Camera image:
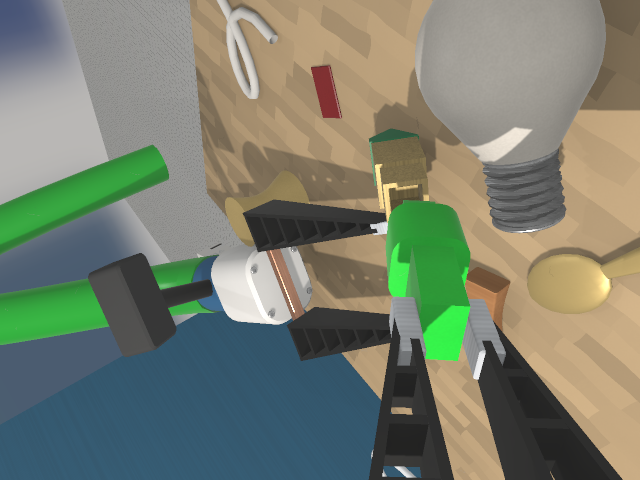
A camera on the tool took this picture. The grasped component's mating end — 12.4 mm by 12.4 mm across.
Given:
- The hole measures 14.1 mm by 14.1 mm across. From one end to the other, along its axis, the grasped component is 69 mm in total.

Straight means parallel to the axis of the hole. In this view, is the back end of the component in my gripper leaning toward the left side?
Yes
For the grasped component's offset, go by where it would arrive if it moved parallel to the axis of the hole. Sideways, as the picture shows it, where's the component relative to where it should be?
Too far right
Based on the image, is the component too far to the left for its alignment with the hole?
No
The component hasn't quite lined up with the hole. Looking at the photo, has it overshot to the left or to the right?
It has overshot to the right.
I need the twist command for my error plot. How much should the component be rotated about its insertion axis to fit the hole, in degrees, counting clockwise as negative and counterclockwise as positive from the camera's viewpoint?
11°
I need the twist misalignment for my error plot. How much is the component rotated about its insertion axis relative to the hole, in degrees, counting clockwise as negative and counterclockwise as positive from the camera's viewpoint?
-11°
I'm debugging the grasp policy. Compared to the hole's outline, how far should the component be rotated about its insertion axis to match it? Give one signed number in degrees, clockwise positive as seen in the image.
-11°
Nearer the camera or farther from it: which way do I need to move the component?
Farther from it.
